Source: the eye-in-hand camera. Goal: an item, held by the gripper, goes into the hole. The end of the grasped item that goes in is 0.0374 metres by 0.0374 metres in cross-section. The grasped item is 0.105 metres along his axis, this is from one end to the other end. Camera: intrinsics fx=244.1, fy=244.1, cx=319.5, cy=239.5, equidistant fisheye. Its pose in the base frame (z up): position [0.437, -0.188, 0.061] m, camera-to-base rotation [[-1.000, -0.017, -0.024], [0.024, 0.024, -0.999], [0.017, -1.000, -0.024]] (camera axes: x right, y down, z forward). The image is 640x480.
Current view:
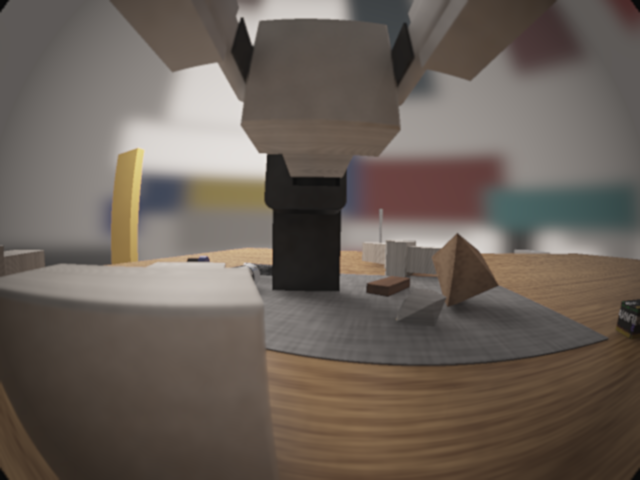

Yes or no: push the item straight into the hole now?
Yes. It's lined up and straight, so slide it straight in.
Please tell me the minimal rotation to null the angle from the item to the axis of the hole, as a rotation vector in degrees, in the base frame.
[0, 0, 0]
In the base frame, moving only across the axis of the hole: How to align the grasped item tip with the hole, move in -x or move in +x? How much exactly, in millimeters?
0.0 mm
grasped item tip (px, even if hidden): (317, 152)
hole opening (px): (316, 163)
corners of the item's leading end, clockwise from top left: (294, 131), (340, 132), (340, 176), (292, 175)
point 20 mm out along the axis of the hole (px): (316, 156)
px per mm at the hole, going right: 1.2
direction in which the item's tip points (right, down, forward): [-0.03, -0.02, 1.00]
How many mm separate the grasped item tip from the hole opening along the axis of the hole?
Can't tell exactly from this far: roughly 23 to 45 mm. A closer look would help.
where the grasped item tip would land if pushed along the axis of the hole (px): (316, 162)
